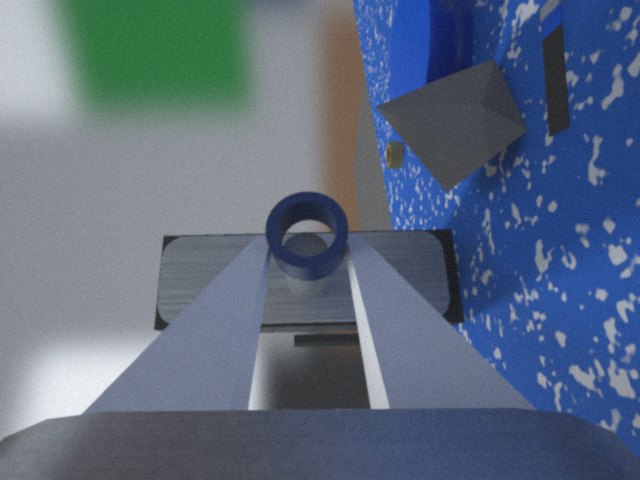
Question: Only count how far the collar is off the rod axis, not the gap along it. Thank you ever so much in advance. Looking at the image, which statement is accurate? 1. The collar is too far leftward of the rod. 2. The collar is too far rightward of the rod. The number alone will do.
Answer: 2
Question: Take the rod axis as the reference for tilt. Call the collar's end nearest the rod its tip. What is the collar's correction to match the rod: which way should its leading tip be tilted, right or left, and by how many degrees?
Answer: Left, 2.1 degrees
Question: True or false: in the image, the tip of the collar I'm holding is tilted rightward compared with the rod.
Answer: True
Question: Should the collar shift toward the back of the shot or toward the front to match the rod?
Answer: Toward the front
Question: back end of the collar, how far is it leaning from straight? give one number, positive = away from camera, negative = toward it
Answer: +3.7°
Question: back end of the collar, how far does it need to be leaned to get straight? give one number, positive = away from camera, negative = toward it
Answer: -3.7°
